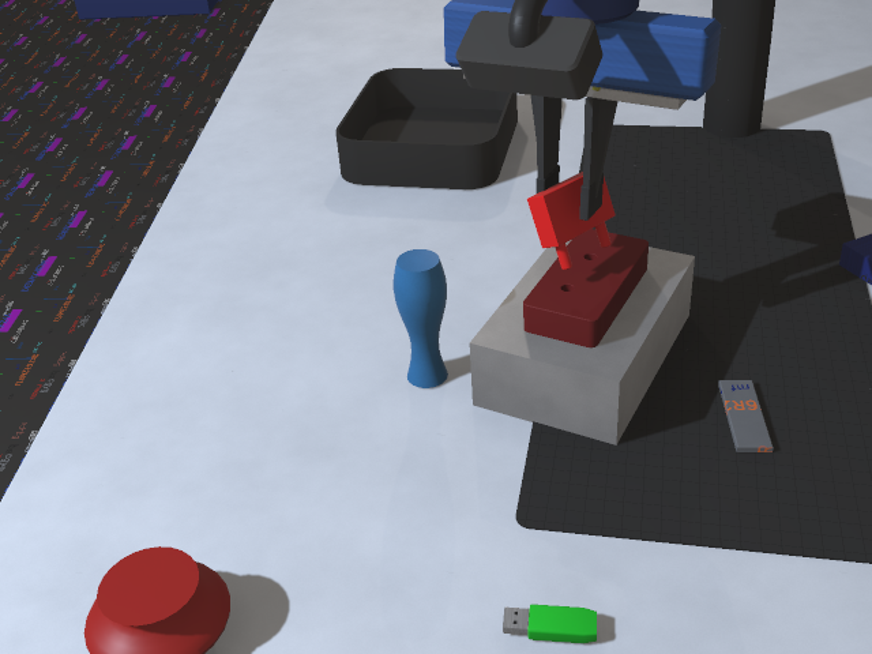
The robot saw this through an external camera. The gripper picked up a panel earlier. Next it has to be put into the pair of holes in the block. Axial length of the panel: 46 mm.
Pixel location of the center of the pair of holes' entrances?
(579, 271)
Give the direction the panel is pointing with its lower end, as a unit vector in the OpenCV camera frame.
[0.32, 0.92, 0.23]
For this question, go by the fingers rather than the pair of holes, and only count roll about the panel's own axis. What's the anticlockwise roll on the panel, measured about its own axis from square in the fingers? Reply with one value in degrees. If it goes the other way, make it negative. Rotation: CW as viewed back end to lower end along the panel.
-18
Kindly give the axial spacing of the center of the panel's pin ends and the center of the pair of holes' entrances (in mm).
11.6 mm
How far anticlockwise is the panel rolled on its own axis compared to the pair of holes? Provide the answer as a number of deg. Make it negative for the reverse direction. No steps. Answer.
-16
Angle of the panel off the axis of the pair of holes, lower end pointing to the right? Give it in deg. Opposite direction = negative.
18
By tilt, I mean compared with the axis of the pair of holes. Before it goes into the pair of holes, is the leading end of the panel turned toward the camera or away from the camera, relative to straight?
toward
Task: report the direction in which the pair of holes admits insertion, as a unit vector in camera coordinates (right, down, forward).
[0.06, 0.82, 0.58]
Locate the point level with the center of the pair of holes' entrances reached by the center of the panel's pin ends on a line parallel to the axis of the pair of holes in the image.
(586, 273)
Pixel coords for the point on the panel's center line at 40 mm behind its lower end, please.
(567, 192)
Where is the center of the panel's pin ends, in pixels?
(587, 257)
